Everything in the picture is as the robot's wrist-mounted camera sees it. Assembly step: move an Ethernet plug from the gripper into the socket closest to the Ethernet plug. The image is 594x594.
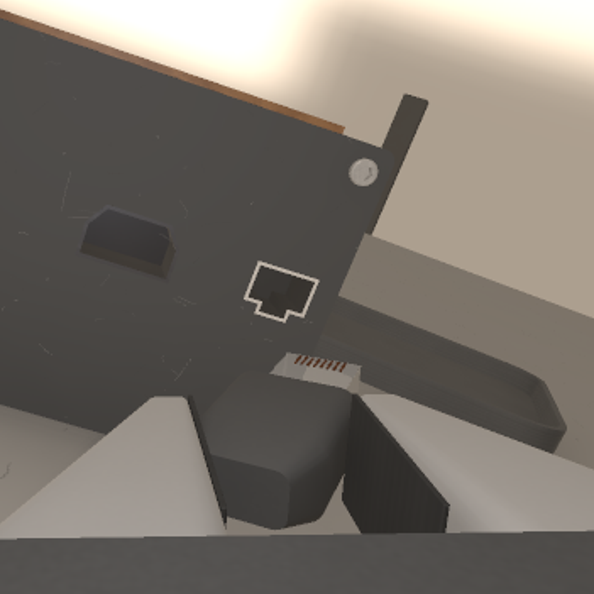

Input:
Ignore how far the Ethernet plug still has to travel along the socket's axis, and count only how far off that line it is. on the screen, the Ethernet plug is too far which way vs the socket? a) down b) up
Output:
a
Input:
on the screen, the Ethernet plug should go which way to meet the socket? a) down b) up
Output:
b
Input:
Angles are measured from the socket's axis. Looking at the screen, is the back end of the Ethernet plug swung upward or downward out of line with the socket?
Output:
downward
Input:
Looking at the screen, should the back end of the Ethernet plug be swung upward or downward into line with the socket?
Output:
upward
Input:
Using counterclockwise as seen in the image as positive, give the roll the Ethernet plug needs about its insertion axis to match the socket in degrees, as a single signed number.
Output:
-18
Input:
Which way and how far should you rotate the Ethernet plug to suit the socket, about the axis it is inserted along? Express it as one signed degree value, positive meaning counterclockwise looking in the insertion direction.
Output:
-18°
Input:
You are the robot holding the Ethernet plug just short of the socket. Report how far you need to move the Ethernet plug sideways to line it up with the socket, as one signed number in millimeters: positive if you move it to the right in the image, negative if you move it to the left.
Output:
+3 mm
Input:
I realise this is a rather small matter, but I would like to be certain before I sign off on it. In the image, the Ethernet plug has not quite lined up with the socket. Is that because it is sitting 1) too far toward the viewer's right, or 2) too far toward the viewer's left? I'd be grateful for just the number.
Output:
2
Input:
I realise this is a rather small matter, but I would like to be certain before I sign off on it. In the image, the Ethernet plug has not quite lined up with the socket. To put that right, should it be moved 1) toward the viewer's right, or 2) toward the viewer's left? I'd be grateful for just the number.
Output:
1
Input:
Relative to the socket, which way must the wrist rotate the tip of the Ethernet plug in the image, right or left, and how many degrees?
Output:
Left, 30 degrees
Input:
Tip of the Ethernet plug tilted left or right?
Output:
Right
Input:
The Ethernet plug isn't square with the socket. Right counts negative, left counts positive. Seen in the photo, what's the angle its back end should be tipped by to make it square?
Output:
-30°
